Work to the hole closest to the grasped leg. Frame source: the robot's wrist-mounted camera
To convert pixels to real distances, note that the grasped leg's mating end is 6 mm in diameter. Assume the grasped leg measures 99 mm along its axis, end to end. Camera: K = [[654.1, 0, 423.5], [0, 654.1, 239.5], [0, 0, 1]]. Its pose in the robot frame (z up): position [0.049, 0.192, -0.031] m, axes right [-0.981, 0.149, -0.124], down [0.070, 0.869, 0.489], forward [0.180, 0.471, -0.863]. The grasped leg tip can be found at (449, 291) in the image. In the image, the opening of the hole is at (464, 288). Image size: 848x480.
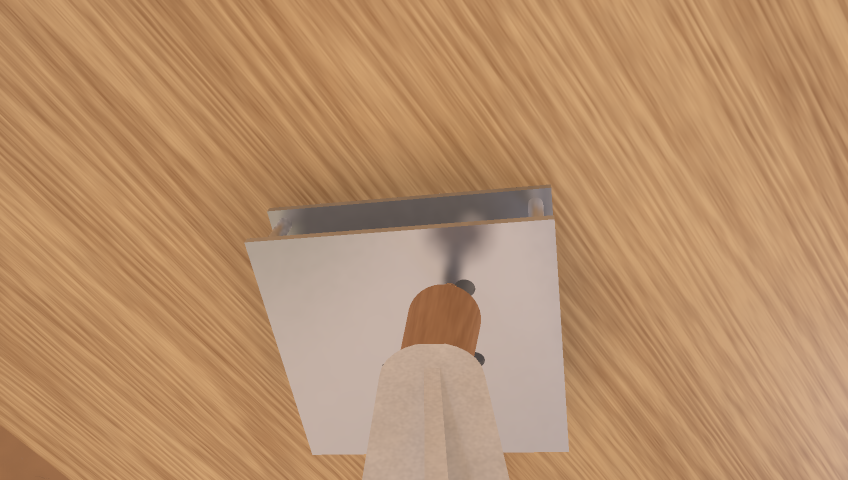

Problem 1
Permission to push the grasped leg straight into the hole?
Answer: Not yet. Swing the grasped leg's back end 13° farther from the camera, pivoting on its leading end. Shift the grasped leg 4.5 mm right. Then guide it straight in.
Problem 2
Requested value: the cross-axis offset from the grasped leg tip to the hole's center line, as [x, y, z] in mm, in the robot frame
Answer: [-4.4, 1.1, 0.0]
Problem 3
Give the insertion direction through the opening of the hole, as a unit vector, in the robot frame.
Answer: [0.00, 0.00, -1.00]
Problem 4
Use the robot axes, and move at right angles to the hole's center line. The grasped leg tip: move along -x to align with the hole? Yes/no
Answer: yes
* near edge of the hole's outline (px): (465, 279)
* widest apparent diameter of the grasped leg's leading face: 18 px
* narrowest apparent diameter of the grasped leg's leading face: 17 px
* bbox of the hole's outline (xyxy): [453, 279, 475, 297]
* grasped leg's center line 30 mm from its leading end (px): (442, 329)
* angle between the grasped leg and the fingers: 15°
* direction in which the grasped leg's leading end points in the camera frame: [0.11, -0.28, 0.95]
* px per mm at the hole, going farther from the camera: 2.6
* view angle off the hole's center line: 34°
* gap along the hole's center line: 2.8 mm
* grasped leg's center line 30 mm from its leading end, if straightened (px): (440, 350)
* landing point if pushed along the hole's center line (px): (450, 286)
